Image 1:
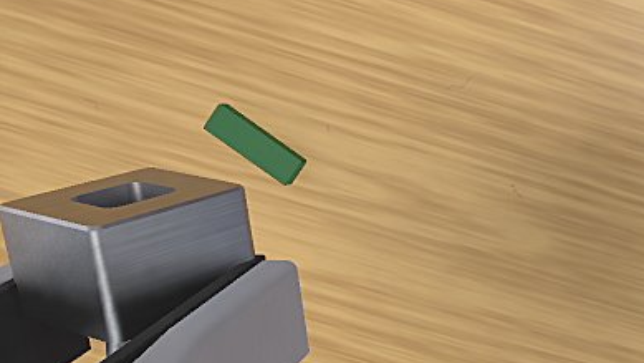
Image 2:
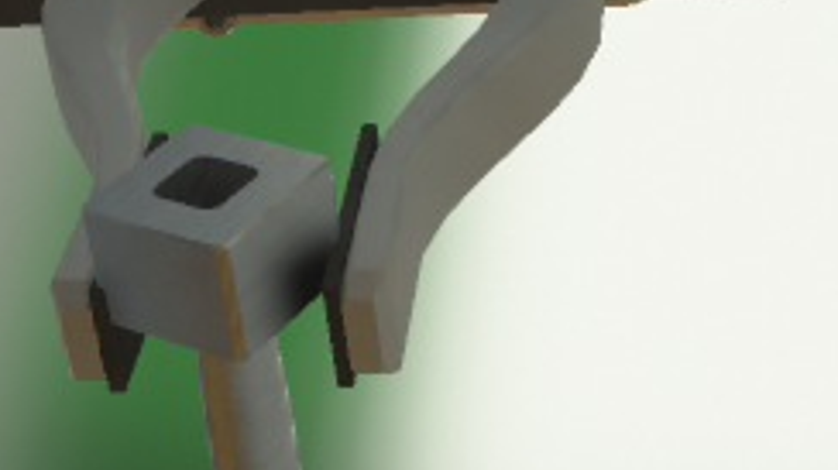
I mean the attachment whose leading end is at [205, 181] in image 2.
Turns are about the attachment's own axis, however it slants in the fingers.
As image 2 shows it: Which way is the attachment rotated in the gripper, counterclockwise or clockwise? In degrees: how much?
27° clockwise
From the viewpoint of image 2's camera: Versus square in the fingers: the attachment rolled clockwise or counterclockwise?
clockwise
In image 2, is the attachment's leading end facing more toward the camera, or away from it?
toward
